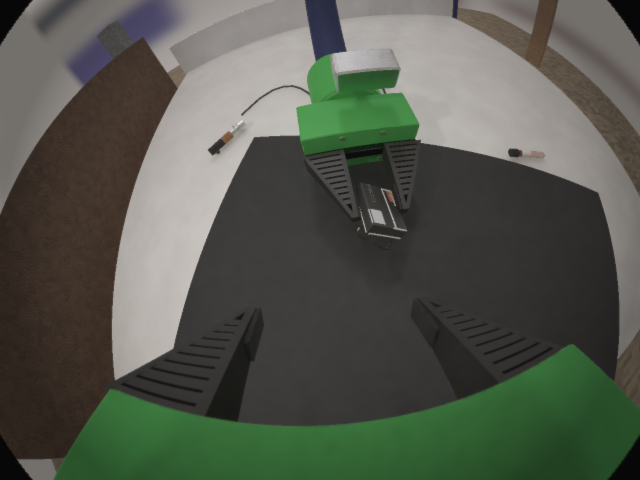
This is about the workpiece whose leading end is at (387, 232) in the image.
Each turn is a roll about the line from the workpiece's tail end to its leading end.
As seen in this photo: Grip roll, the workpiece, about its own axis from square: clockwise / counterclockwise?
clockwise

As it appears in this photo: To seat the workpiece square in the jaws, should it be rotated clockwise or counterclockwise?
counterclockwise
